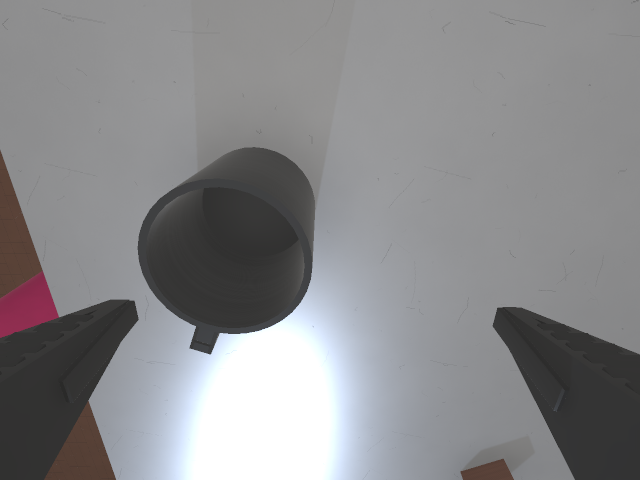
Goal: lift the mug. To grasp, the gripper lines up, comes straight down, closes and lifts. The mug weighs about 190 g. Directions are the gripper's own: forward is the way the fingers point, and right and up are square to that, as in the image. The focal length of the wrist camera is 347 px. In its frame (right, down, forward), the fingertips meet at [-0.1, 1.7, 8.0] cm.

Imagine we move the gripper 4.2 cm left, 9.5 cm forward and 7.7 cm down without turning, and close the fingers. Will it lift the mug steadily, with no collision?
Yes

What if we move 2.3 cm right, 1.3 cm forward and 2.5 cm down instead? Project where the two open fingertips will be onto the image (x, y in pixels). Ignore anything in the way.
[255, 357] and [534, 363]
